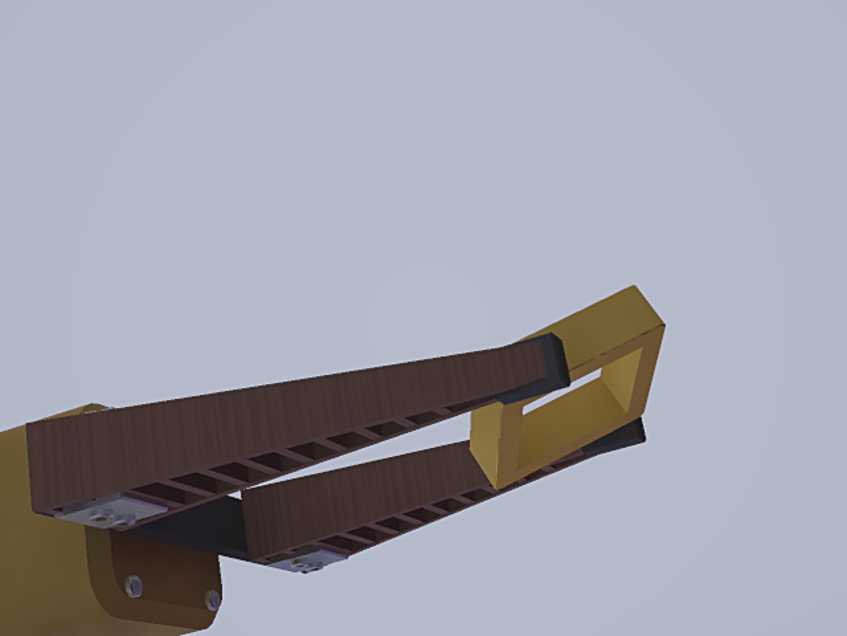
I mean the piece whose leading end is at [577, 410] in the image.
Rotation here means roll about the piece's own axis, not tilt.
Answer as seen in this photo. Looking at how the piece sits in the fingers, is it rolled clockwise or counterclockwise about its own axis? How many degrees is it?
27 degrees clockwise
